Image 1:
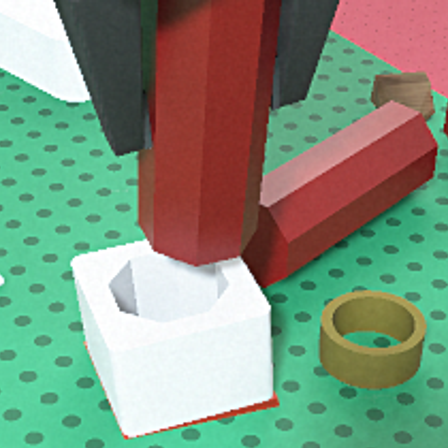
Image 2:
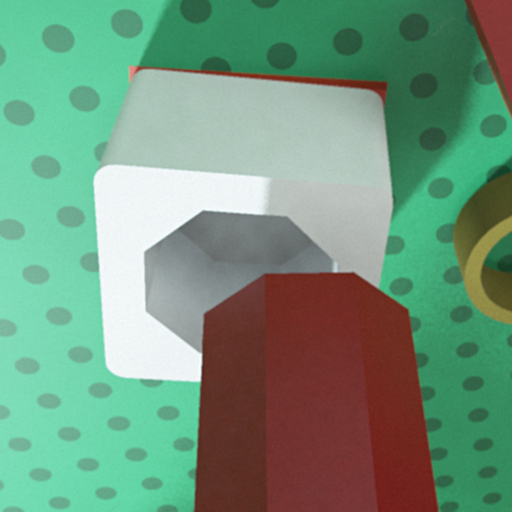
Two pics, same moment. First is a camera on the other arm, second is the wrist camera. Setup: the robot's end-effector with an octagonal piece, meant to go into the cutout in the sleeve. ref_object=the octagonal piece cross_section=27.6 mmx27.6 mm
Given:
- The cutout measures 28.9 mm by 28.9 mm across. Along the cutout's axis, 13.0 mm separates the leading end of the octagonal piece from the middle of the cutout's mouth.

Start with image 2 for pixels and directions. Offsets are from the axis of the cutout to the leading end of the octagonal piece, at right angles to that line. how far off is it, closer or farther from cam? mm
closer, 4 mm

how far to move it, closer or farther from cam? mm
farther, 4 mm

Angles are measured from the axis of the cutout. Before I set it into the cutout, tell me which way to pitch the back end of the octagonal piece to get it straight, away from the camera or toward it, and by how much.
Toward the camera by 9°

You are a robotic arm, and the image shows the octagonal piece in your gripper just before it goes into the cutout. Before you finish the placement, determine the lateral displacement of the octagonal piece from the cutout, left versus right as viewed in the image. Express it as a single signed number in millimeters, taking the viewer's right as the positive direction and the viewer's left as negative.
+10 mm

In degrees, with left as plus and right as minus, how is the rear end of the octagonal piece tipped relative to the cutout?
-4°

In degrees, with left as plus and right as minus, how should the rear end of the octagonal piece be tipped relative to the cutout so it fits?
+4°
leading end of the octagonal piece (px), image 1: (197, 224)
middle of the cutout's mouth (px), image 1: (168, 284)
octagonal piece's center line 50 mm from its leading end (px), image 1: (207, 48)
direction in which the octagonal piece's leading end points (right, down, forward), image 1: [-0.11, 0.57, 0.81]
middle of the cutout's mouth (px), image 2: (241, 289)
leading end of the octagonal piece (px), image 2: (306, 336)
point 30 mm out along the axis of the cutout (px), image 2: (222, 447)
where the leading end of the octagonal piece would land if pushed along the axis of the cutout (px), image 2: (308, 275)
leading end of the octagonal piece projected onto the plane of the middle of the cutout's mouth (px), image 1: (201, 267)

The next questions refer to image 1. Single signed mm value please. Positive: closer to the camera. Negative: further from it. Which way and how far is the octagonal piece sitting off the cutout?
-6

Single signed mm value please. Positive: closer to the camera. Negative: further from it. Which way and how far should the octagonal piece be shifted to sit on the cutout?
6
